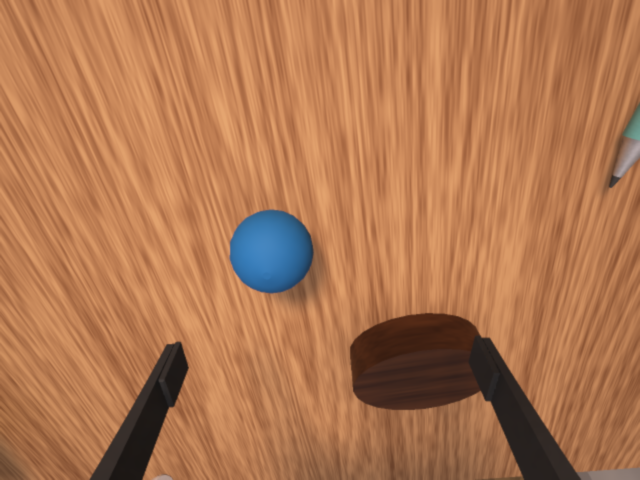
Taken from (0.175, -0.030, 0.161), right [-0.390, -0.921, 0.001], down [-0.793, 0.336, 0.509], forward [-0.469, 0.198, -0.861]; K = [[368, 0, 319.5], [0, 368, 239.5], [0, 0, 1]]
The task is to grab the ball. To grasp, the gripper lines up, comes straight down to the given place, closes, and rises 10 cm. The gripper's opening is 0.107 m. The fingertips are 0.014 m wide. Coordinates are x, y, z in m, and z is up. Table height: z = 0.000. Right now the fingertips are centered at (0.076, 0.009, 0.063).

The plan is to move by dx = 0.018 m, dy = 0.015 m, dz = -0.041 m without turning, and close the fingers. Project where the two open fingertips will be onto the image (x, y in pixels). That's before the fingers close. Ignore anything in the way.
(163, 269) and (397, 263)

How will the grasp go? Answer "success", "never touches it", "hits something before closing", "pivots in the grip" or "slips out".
success

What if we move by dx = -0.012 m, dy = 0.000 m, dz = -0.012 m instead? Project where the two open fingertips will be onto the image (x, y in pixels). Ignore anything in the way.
(211, 350) and (466, 345)

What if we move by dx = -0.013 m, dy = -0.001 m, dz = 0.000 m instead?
(204, 374) and (479, 369)

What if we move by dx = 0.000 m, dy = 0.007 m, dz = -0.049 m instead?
(204, 281) and (421, 276)

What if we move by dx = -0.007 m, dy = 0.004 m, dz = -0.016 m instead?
(199, 338) and (451, 333)

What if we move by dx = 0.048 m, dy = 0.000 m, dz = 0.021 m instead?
(60, 300) and (463, 291)

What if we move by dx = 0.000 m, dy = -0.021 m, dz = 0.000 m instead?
(235, 338) and (530, 332)

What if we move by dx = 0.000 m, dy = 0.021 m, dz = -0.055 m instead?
(183, 283) and (391, 278)

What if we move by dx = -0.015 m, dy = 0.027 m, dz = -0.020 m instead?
(167, 357) and (401, 353)
